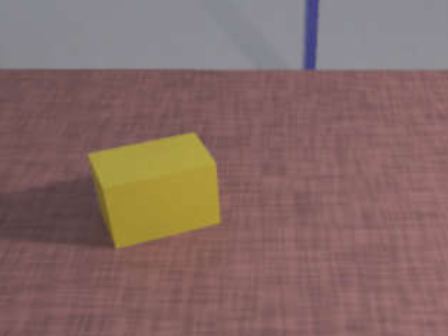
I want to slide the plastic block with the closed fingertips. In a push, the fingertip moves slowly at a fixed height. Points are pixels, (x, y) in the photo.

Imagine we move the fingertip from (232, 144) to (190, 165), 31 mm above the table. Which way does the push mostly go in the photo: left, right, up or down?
left

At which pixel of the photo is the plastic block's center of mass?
(156, 189)

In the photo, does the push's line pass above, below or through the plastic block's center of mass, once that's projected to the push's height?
Through it

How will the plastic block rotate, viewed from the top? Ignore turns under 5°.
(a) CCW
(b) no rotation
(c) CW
b
